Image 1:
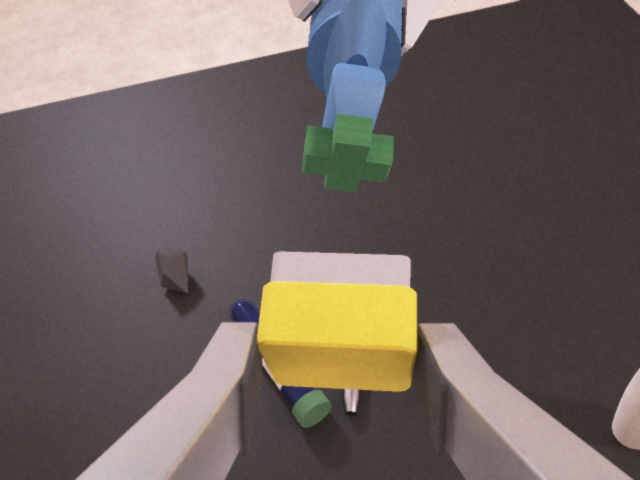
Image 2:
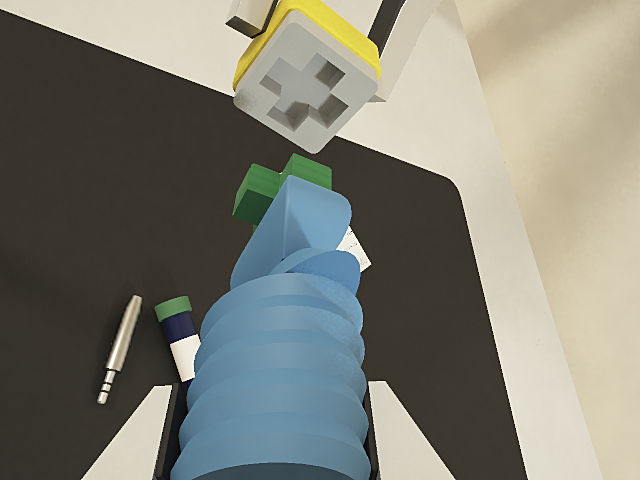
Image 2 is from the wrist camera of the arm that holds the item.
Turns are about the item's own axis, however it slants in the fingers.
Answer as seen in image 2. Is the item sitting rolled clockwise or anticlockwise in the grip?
clockwise

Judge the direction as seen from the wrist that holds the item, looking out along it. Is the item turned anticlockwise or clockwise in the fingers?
clockwise

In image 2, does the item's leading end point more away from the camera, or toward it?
away
